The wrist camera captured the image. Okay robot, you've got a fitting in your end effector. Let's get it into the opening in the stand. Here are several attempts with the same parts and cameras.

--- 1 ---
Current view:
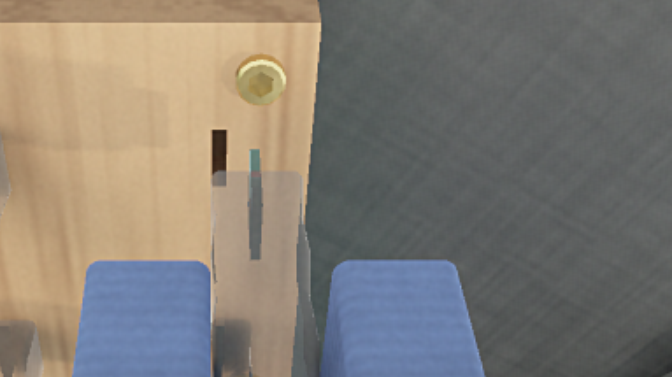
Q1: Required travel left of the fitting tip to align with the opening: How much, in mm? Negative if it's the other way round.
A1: 3
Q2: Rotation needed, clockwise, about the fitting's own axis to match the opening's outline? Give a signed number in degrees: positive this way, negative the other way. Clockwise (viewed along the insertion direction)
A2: 0
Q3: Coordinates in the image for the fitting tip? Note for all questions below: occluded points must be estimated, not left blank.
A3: (253, 176)
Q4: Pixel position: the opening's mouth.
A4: (219, 159)
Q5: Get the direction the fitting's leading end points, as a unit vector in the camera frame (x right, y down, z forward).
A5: [0.00, -0.74, 0.68]

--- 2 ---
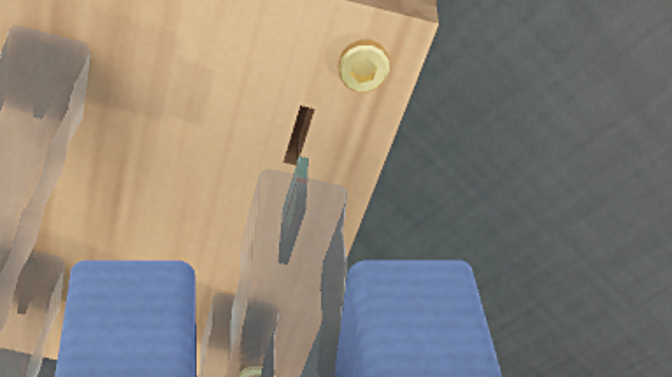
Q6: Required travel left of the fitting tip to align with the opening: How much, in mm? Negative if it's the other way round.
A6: 0
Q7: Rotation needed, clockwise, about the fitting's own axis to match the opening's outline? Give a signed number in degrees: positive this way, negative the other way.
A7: 0
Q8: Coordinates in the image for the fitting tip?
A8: (295, 182)
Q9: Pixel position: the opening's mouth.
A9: (298, 136)
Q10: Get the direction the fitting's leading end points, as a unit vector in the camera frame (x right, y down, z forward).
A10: [0.10, -0.72, 0.69]

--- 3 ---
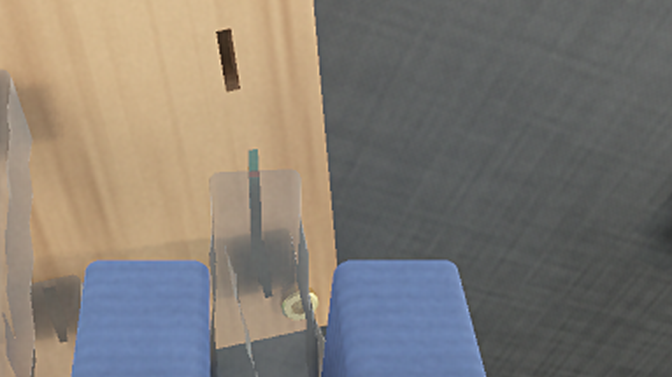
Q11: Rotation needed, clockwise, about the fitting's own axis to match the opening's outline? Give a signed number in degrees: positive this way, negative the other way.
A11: -6
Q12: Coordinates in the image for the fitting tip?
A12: (253, 176)
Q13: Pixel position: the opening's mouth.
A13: (228, 61)
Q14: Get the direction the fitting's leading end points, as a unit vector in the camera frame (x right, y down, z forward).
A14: [0.00, -0.74, 0.68]

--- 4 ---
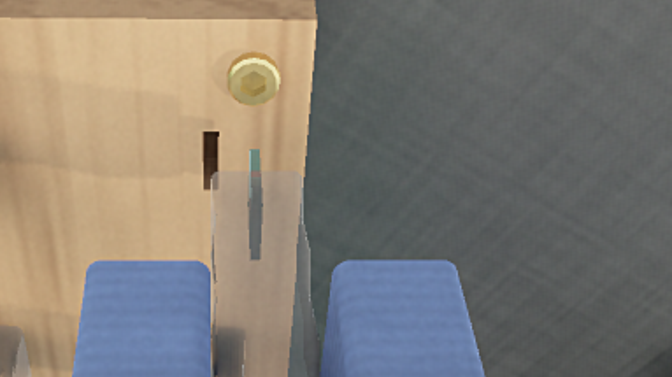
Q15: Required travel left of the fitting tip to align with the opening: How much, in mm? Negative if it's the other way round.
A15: 4
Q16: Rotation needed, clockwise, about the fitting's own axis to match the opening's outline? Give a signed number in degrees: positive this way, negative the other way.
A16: 0
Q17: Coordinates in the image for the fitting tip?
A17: (253, 176)
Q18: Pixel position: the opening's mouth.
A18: (210, 161)
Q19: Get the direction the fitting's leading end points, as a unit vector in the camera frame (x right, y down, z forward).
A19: [0.00, -0.74, 0.68]

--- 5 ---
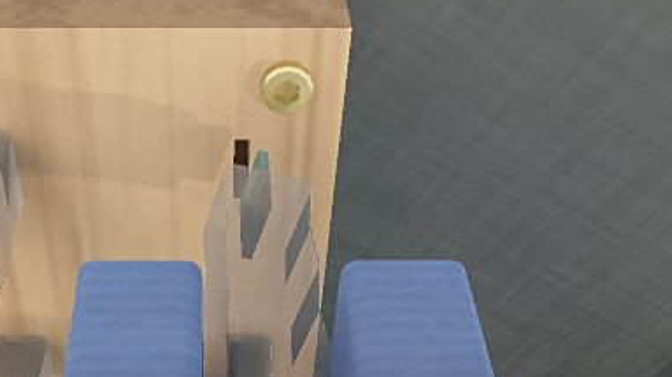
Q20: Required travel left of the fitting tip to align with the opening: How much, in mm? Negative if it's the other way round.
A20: 1
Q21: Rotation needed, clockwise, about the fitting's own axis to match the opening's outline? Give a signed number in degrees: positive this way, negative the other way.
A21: -16
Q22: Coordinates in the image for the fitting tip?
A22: (253, 176)
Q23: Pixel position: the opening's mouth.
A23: (241, 169)
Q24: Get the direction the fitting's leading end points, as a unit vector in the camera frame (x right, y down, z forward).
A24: [0.00, -0.74, 0.68]

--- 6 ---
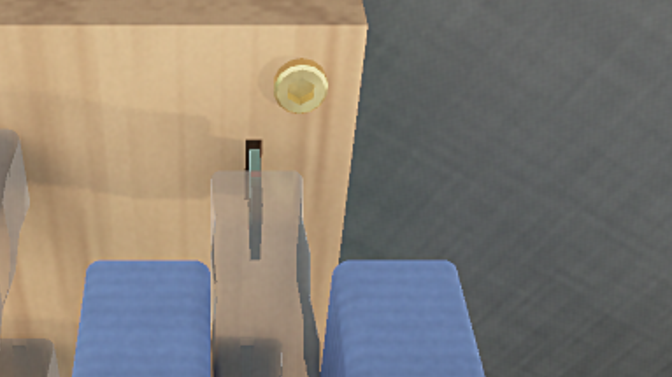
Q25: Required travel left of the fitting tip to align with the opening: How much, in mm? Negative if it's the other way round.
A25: 0
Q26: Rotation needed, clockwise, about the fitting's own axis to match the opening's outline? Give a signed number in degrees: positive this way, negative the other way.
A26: 0
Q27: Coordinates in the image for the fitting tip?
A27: (253, 176)
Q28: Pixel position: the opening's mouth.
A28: (253, 170)
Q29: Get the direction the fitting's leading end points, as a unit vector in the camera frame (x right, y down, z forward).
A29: [0.00, -0.74, 0.68]

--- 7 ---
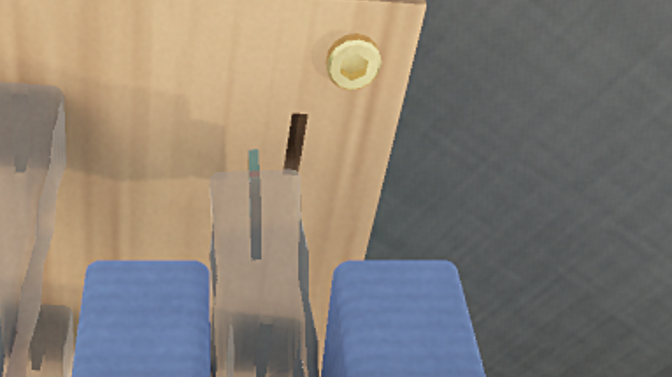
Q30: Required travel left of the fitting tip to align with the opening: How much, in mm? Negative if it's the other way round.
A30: -4
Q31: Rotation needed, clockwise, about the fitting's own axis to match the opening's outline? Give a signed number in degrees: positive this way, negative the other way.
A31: 7
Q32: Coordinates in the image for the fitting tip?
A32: (253, 176)
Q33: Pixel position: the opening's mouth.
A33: (295, 145)
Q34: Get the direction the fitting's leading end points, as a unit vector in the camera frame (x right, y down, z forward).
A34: [0.00, -0.74, 0.68]

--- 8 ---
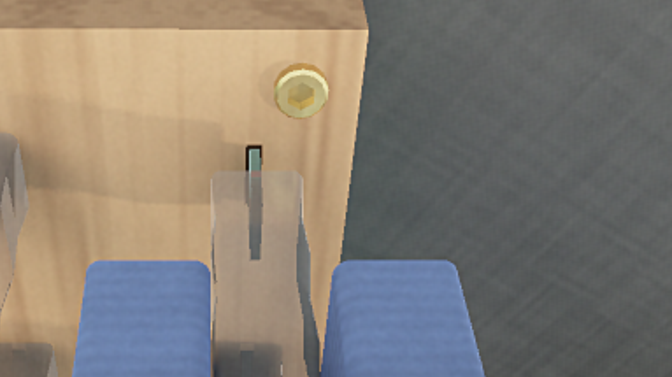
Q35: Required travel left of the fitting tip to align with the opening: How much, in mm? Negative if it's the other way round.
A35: 0
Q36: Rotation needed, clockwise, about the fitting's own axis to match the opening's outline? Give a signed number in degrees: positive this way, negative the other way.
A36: 0
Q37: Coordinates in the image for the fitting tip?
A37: (253, 176)
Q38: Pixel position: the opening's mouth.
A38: (253, 175)
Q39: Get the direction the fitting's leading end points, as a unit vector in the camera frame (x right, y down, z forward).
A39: [0.00, -0.74, 0.68]
